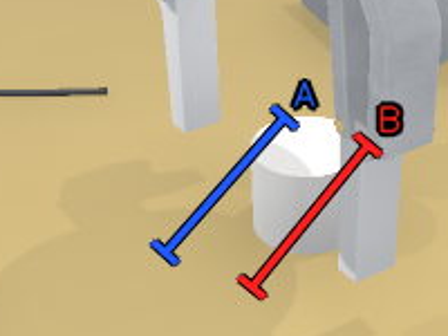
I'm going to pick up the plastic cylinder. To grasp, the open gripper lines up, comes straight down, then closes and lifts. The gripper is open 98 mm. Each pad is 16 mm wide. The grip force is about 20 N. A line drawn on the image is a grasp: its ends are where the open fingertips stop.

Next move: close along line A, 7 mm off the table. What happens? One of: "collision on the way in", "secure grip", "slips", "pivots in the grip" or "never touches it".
never touches it
